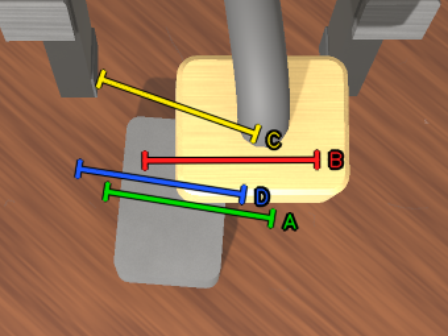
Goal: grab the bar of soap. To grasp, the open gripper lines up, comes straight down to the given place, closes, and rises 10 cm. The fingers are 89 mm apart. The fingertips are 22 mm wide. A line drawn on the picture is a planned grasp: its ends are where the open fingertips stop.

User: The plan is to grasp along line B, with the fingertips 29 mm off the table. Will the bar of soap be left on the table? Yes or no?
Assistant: Yes
